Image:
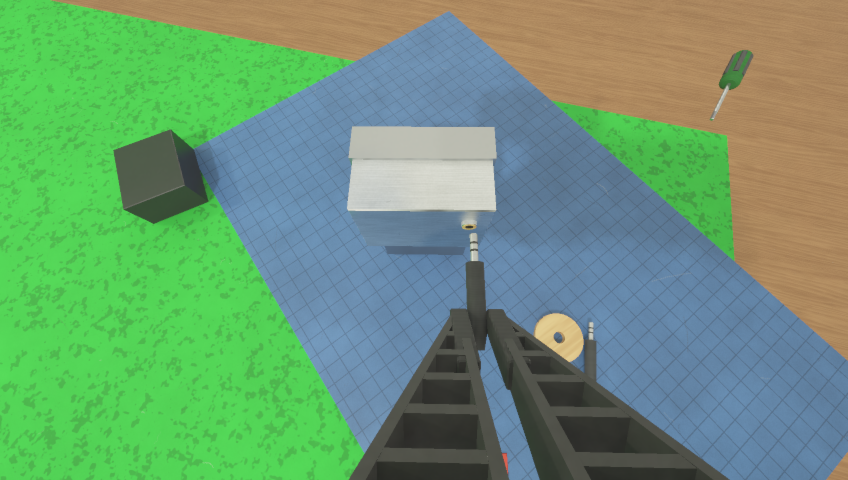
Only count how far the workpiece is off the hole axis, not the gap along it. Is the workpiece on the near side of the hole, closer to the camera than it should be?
No
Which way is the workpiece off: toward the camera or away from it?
Away from the camera, 3.8 mm.
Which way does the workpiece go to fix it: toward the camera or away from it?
Toward the camera, 3.8 mm.
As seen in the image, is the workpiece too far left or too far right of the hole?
Too far right
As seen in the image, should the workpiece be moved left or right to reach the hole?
Left
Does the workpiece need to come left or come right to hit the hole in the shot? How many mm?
Left, 1.8 mm
